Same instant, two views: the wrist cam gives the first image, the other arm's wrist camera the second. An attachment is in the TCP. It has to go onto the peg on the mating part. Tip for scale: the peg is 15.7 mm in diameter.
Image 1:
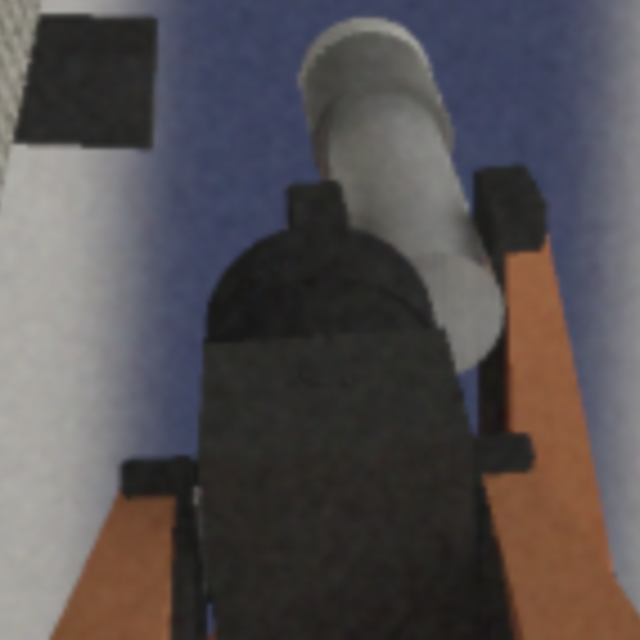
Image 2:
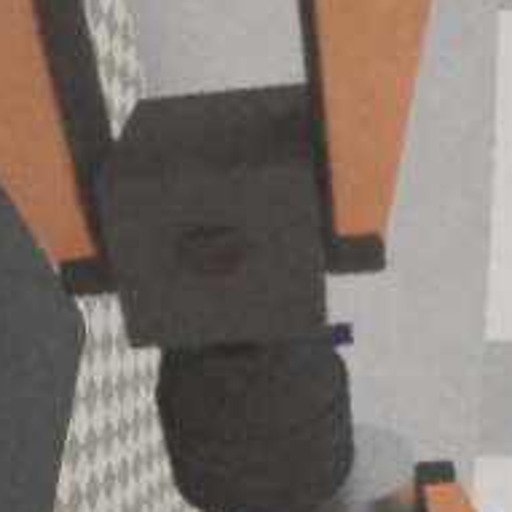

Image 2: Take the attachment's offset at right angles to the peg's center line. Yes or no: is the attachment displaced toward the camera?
No
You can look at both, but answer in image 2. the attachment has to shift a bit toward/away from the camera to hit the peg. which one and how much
toward, 1 mm
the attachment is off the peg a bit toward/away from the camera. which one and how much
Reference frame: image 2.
away, 1 mm
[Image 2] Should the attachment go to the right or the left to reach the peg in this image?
The right
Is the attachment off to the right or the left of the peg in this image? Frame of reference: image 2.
The left
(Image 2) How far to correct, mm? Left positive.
-12 mm
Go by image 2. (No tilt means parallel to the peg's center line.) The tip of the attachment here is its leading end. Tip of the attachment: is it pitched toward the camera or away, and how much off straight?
Toward, 2°
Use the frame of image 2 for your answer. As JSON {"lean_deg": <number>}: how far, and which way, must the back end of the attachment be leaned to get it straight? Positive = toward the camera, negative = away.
{"lean_deg": 2}
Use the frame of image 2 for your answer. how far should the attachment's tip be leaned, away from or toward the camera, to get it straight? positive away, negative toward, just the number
+2°
